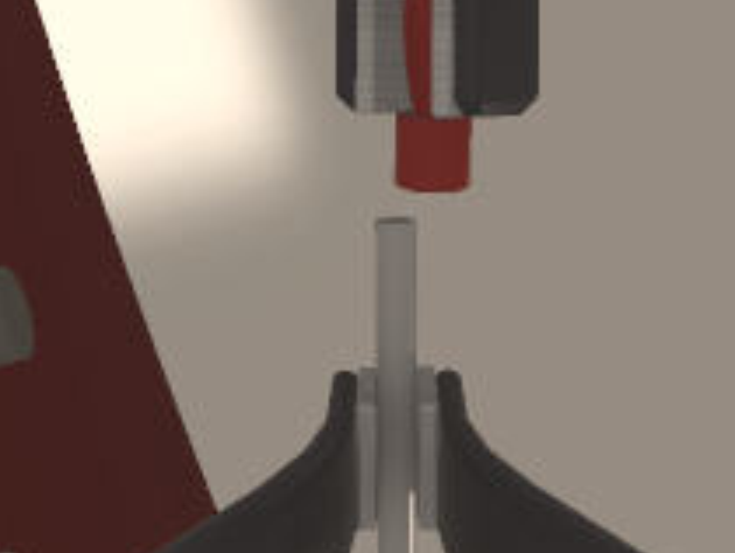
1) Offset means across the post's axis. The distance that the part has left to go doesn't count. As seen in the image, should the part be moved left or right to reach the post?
Left
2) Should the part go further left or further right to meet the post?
left
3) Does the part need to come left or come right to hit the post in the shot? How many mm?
Left, 5 mm
